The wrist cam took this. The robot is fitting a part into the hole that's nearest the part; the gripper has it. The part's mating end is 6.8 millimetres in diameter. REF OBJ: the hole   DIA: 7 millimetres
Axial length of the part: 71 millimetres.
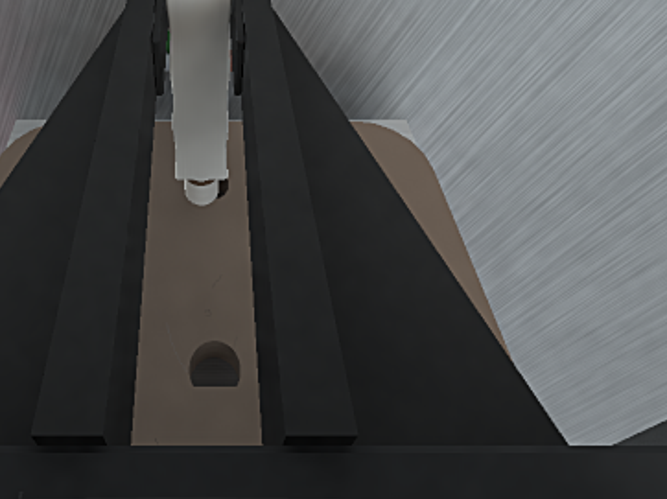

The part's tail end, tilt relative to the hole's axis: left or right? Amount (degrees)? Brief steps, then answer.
Tip at [201, 190]
30 mm back along its center line: [200, 82]
If it were straight, that would be at [201, 82]
The difference has a component of 1.2 px left
At about 5.81 px/mm, that's 1.2 / 5.81 = 0.2 mm
Its tail end leans asin(0.2 / 30) = 0° that way
So: 0 deg
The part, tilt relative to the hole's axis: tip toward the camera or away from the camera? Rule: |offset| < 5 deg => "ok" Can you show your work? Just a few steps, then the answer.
Tip at [201, 190]
30 mm back along its center line: [200, 82]
If it were straight, that would be at [201, 82]
The difference has a component of 0.1 px away from the camera
At about 4.14 px/mm, that's 0.1 / 4.14 = 0.0 mm
Its tail end leans asin(0.0 / 30) = 0° that way
So: ok
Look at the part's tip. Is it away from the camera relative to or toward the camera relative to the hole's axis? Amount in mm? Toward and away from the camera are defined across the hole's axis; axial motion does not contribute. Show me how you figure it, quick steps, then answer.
Tip at [201, 190], hole at [211, 184]
Gap along the axis ≈ 1.5 mm
Pushed straight in, it lands at [201, 195]
Its miss has a component of 11.1 px toward the camera
Scale that way ≈ 4.26 px/mm
Offset = 11.1 / 4.26 = 2.6 mm
So: 2.6 mm toward
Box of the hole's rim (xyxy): [195, 170, 228, 199]
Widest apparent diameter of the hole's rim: 34 px
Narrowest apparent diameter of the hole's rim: 29 px
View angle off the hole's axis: 36 deg
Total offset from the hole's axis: 3.3 mm
